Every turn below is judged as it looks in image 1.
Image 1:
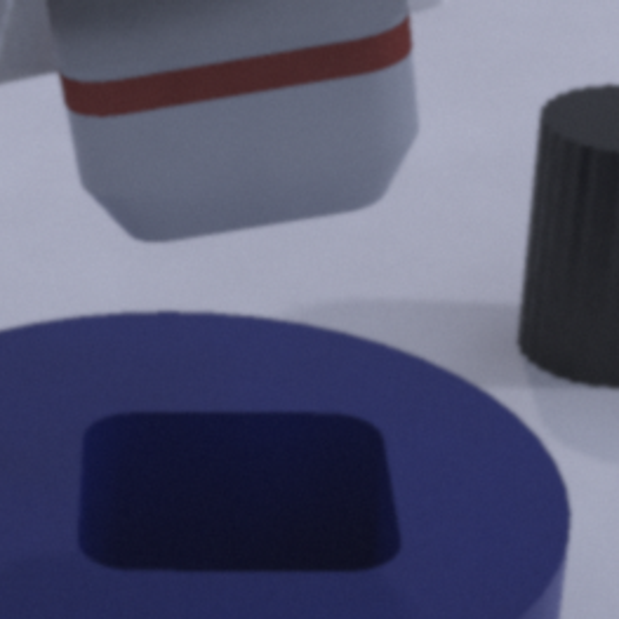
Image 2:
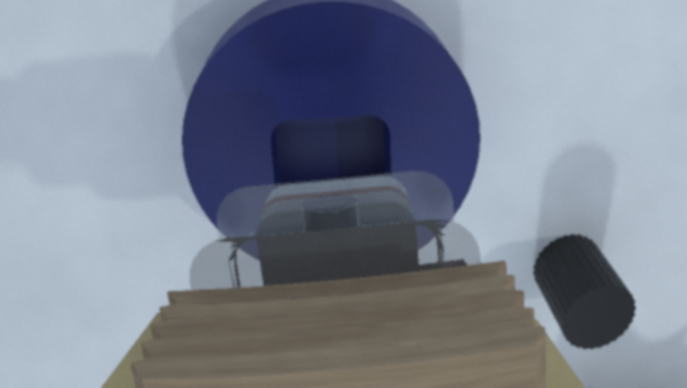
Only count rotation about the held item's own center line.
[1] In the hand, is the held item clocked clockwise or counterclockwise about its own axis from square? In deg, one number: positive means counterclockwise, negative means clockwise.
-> 7
